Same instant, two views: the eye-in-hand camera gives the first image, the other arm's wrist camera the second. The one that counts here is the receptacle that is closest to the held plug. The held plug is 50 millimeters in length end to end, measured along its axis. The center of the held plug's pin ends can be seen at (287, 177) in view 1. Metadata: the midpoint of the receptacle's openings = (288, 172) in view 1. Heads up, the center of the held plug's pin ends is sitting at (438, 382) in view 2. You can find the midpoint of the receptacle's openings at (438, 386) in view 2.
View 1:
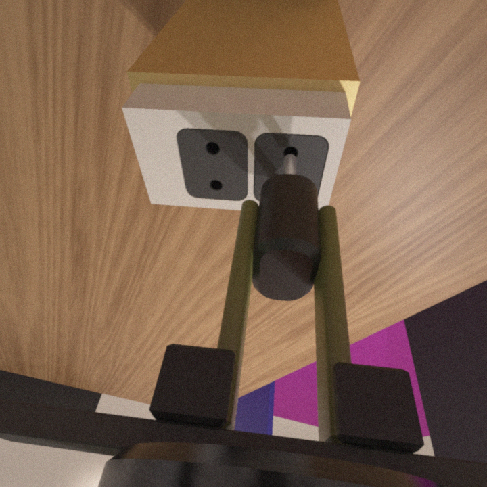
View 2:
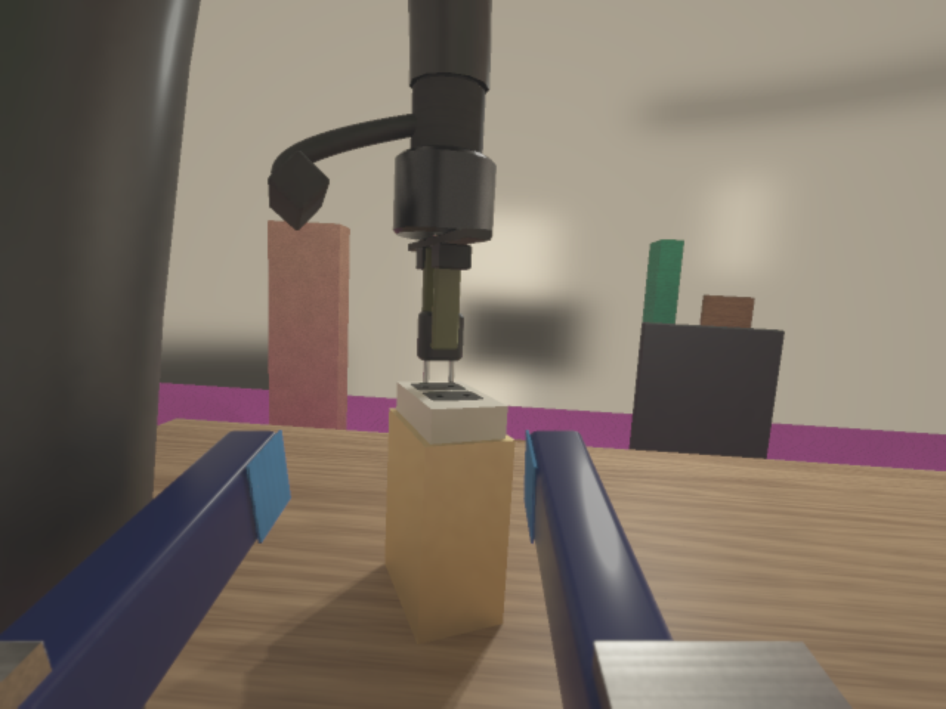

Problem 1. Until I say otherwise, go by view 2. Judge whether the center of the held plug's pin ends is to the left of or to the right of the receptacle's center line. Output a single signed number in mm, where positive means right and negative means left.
0.2
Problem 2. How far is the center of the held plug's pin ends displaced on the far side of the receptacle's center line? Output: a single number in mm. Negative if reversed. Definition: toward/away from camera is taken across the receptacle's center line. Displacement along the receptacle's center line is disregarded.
0.1
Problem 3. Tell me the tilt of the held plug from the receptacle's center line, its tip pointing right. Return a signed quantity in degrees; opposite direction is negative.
0
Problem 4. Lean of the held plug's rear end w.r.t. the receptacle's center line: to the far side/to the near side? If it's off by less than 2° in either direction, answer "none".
none
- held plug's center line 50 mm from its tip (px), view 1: (284, 276)
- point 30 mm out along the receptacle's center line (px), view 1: (286, 223)
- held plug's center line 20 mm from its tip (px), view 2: (439, 354)
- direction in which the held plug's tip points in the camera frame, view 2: [-0.05, 0.99, 0.14]
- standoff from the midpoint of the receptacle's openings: 2.9 mm
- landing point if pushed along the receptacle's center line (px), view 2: (438, 386)
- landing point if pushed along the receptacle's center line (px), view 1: (288, 173)
